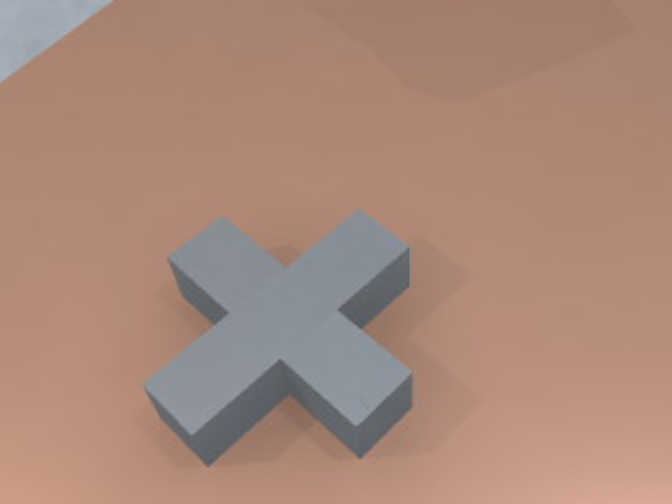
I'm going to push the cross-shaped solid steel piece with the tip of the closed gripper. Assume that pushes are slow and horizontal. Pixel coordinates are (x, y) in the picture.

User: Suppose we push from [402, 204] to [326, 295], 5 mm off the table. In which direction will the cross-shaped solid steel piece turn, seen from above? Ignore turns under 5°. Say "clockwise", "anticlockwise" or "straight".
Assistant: straight
